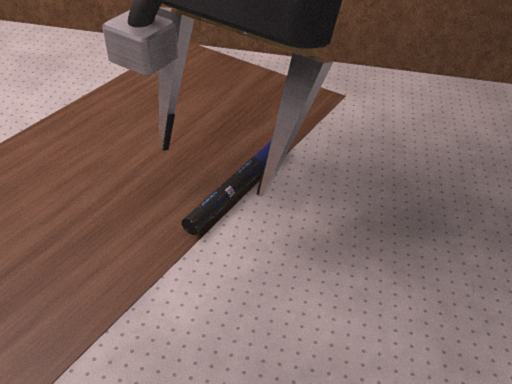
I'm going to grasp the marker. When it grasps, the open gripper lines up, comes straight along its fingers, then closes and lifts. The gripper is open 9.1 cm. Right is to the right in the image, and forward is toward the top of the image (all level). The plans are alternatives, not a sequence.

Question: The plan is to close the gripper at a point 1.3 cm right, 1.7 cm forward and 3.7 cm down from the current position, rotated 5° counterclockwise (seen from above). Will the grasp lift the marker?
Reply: Yes.

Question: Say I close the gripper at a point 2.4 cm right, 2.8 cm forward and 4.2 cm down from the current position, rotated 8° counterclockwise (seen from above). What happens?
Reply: It's held firmly, and lifts cleanly.

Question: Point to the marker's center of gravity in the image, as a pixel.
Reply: [238, 181]

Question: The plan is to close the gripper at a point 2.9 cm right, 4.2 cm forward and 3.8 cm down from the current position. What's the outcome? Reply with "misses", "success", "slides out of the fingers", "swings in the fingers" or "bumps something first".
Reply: success

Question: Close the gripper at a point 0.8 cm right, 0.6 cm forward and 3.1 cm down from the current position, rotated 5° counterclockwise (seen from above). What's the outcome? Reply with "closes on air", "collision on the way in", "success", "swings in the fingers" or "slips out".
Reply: slips out

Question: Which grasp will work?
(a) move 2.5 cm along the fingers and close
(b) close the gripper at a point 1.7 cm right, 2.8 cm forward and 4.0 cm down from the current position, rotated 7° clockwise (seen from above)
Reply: (b)

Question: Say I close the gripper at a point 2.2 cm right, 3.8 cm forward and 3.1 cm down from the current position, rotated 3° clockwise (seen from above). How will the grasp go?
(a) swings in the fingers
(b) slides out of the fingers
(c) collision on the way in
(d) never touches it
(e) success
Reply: b

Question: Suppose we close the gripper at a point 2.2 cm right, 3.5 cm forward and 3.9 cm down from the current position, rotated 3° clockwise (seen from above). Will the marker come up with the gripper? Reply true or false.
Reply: true
